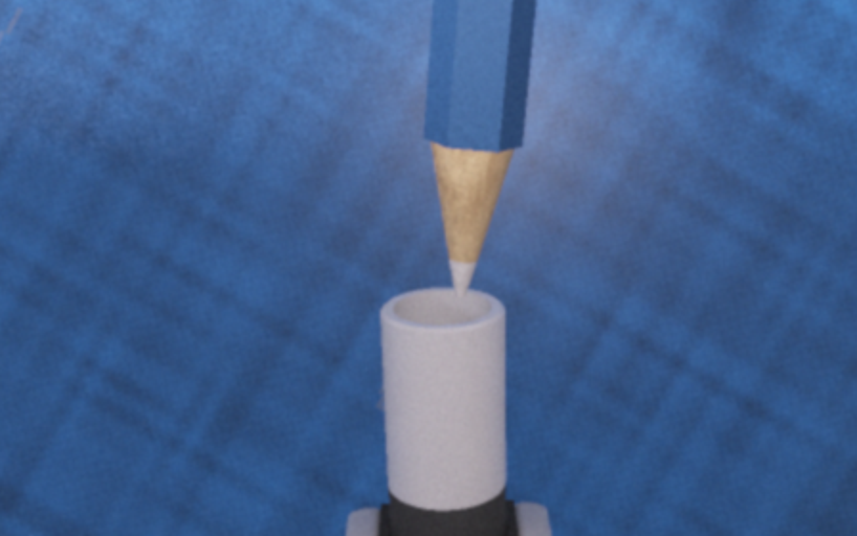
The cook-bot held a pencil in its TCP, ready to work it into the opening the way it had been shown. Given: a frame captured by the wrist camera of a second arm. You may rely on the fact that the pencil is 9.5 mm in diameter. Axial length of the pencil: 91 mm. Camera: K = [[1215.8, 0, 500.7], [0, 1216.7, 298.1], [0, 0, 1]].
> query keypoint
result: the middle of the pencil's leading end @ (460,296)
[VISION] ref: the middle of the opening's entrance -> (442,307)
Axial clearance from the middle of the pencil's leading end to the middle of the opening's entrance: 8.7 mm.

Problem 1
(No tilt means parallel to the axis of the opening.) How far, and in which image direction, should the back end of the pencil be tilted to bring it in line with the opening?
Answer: 6° to the left
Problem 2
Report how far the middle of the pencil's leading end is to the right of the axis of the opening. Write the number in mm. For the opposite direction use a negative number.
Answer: 1.9
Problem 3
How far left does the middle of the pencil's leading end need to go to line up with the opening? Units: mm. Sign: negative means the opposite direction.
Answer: 1.9
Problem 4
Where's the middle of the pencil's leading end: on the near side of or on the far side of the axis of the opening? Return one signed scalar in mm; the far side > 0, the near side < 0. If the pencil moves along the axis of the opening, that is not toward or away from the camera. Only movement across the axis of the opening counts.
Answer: -20.5
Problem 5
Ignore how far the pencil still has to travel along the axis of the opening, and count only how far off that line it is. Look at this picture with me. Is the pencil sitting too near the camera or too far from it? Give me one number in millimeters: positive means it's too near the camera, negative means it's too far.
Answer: +20.5 mm
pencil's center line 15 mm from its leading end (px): (472,146)
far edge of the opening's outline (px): (442,290)
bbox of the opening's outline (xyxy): [392, 290, 491, 324]
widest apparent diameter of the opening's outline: 99 px
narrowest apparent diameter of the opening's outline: 34 px
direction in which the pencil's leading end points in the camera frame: [-0.09, 0.95, 0.30]
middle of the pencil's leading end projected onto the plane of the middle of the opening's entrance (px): (461,376)
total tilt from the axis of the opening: 6°
